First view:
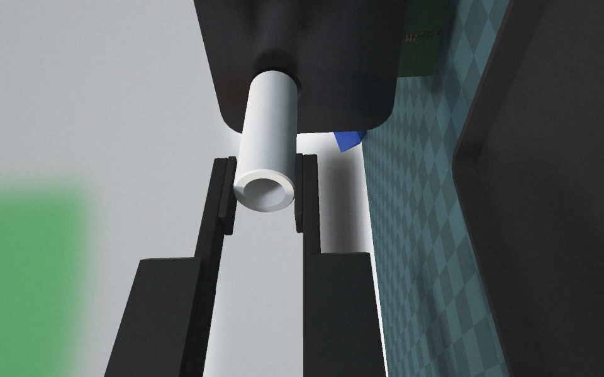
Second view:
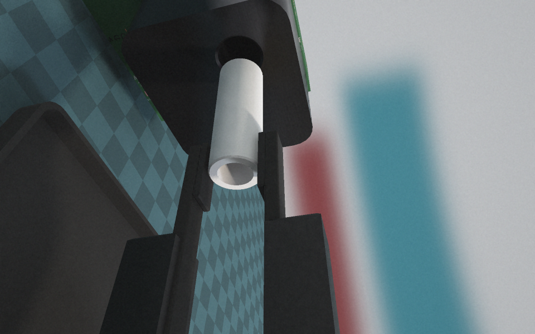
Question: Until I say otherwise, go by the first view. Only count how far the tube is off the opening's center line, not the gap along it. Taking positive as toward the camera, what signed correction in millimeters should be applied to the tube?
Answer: -4.0 mm
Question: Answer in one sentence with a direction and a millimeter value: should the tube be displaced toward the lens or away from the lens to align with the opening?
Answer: It should be displaced 4.0 mm away from the lens.
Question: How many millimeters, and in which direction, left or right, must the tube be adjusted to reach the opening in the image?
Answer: 0.7 mm, right
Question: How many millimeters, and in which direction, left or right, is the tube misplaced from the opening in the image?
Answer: 0.7 mm, left
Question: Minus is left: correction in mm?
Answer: 0.7 mm
